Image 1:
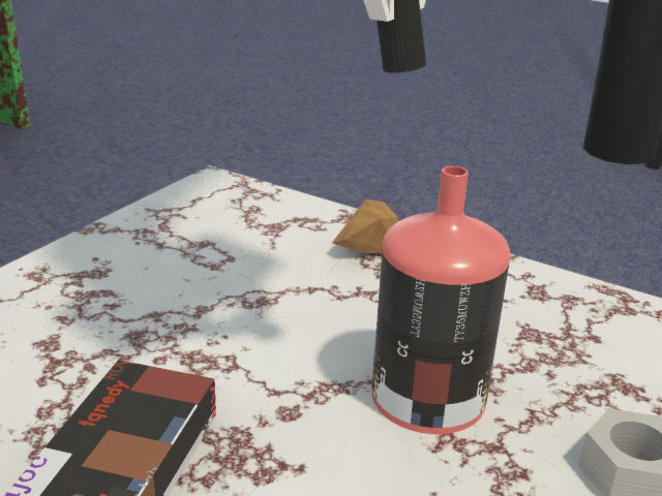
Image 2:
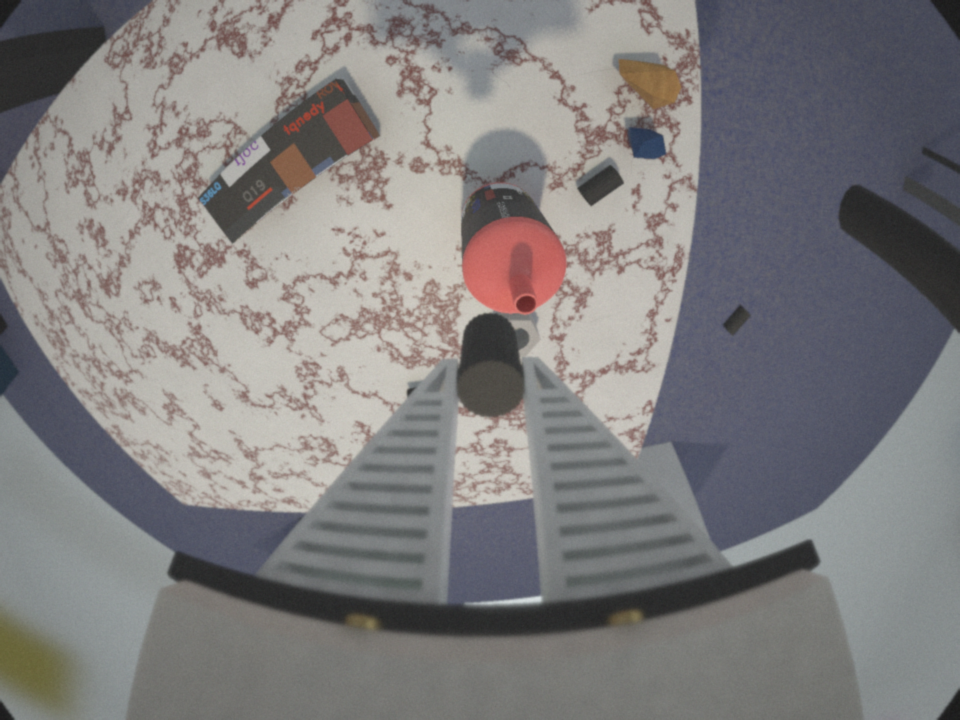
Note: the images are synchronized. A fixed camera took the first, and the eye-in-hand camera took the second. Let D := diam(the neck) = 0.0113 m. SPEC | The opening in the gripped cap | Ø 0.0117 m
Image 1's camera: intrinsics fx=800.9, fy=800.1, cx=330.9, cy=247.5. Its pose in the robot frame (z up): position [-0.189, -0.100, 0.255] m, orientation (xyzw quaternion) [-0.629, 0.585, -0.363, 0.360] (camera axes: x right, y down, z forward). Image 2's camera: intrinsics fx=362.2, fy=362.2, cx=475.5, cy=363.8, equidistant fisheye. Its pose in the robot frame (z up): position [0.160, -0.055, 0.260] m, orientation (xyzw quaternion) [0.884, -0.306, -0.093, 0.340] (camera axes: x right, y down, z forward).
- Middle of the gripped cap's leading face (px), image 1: (404, 67)
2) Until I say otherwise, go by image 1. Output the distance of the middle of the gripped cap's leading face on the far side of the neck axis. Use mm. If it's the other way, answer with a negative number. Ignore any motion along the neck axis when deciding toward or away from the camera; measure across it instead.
-8.6
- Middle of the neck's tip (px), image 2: (526, 304)
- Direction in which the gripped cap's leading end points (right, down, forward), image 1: [0.16, 0.90, 0.40]
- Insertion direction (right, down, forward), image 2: [-0.04, -0.66, 0.75]
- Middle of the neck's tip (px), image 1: (455, 170)
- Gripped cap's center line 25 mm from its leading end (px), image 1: (396, 2)
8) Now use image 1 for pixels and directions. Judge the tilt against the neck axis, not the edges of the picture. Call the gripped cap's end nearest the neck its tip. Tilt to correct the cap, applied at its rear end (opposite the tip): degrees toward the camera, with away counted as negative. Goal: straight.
3°
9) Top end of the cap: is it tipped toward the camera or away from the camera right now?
away
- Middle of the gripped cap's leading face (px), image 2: (489, 337)
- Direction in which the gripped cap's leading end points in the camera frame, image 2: [0.02, -0.50, 0.87]
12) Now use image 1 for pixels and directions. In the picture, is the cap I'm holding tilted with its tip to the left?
No
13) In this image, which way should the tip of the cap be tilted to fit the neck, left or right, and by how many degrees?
Left, 12 degrees
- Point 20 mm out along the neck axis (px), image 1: (460, 126)
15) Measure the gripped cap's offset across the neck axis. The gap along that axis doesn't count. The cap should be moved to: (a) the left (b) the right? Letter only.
b
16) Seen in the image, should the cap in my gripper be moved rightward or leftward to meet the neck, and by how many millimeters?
Rightward, 24.6 mm
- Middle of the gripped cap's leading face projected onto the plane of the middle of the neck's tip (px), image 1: (396, 173)
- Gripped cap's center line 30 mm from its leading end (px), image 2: (490, 389)
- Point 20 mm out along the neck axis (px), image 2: (533, 330)
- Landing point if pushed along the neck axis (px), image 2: (481, 272)
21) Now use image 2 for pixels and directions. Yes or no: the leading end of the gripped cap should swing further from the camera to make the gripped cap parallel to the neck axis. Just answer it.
No
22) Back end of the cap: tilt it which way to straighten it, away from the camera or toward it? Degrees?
Away from the camera, 12°
